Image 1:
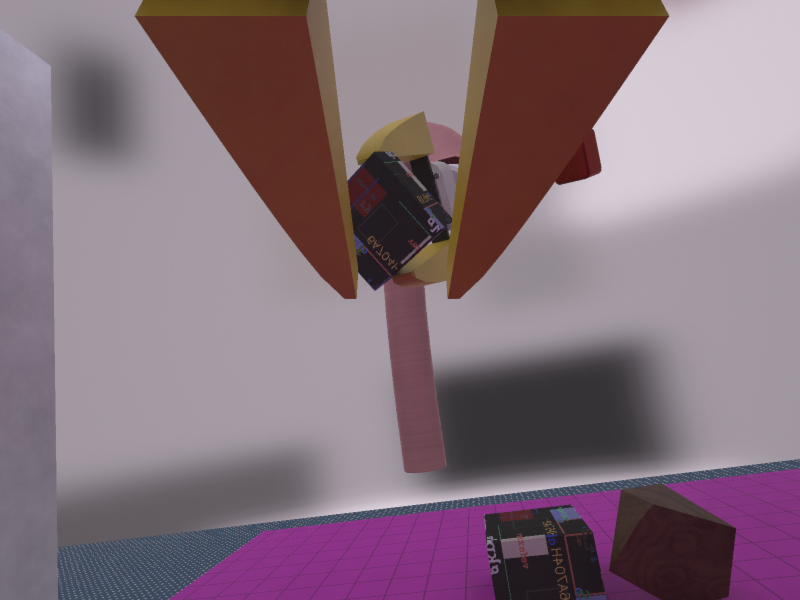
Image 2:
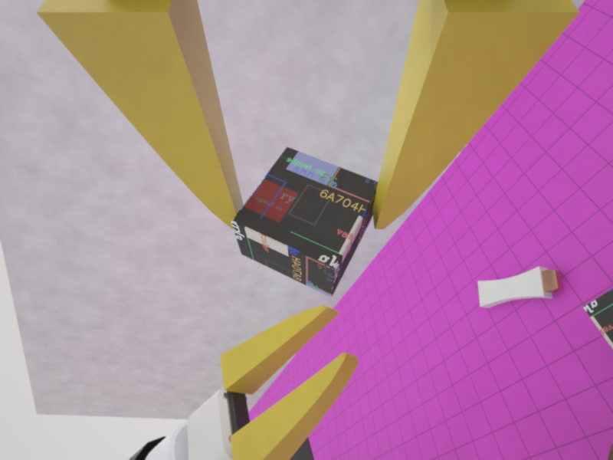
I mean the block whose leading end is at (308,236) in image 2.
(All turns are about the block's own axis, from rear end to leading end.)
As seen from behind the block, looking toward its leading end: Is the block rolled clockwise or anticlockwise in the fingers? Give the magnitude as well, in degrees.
Clockwise, 27 deg
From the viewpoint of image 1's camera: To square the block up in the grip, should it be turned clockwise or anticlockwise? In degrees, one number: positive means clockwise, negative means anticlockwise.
27
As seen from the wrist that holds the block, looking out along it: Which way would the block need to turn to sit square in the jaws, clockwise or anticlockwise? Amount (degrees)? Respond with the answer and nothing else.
Anticlockwise, 27 deg
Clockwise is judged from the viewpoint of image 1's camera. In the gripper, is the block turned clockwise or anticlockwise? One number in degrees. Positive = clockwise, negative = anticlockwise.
-27
